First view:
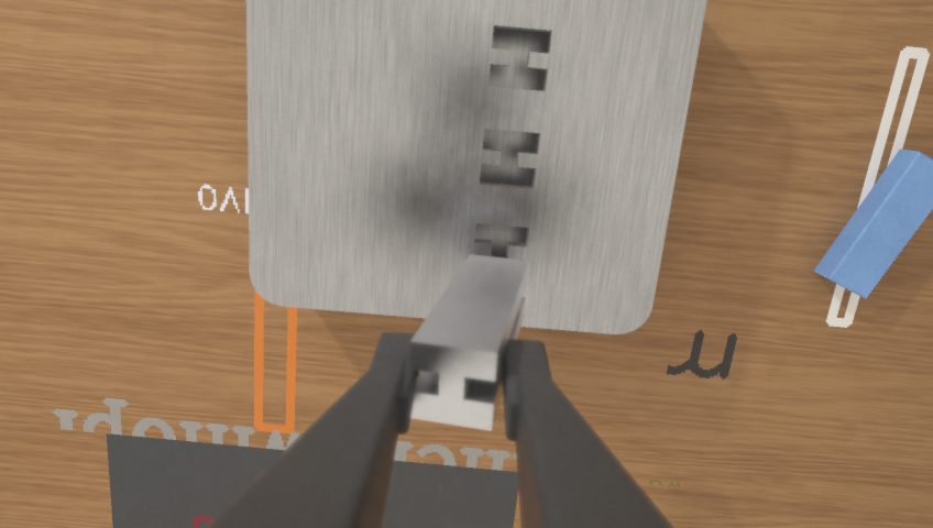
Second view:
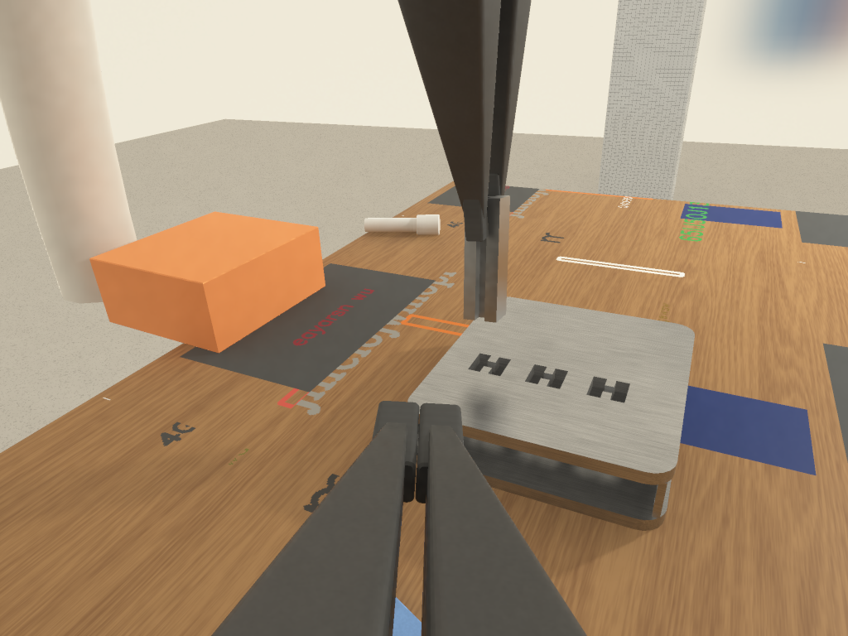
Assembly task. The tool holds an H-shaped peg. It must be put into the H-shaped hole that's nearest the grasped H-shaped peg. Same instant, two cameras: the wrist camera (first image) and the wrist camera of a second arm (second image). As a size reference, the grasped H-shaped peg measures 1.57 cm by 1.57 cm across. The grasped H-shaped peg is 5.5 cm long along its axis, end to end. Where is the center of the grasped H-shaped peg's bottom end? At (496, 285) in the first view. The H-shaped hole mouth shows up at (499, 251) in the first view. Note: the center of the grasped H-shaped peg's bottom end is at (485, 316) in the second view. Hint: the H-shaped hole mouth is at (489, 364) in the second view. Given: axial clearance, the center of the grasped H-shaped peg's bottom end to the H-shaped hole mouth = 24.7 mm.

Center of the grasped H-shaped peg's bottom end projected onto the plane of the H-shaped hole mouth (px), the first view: (494, 261)
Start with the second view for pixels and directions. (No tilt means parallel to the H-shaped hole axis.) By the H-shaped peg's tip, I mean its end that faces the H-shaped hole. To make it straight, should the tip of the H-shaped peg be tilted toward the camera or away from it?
The tip should be tilted 11.0° away from the camera.
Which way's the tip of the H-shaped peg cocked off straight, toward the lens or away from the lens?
Toward
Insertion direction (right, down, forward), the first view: [0.01, -0.26, 0.96]
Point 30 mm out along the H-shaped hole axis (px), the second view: (491, 308)
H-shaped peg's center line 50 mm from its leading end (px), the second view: (487, 207)
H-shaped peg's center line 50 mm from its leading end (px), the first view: (457, 373)
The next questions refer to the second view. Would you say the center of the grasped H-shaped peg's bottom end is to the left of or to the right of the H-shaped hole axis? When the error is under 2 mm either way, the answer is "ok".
Left
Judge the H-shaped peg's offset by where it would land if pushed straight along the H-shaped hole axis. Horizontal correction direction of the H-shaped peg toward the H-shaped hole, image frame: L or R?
R
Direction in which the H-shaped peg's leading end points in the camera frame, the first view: [0.20, -0.30, 0.93]
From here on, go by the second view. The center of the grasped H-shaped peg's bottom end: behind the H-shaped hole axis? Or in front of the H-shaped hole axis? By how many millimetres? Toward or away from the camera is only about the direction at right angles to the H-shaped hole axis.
Behind, 2.5 mm
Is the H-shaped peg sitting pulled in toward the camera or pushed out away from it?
Pushed out away from the camera, 2.5 mm.
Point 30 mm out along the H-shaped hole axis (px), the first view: (504, 279)
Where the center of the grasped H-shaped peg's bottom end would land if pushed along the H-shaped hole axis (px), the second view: (484, 361)
